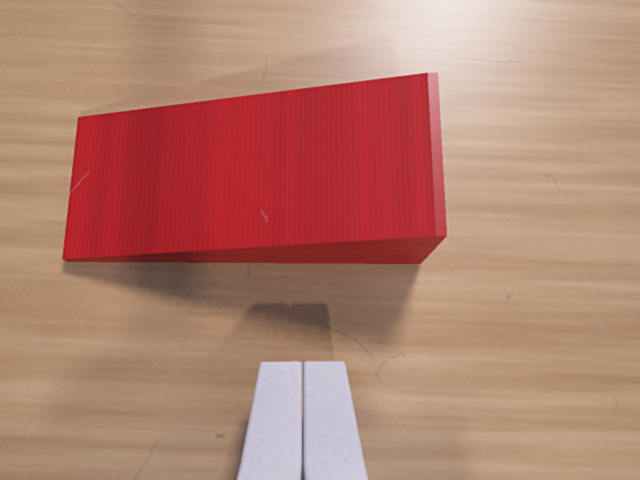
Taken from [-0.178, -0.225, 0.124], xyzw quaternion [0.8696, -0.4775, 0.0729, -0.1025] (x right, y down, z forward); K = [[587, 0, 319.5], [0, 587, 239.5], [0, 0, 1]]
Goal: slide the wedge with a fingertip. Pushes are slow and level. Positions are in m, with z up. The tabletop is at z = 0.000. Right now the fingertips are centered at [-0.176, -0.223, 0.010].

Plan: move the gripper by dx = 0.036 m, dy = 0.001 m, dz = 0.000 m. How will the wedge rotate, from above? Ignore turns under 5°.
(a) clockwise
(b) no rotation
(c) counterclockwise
c
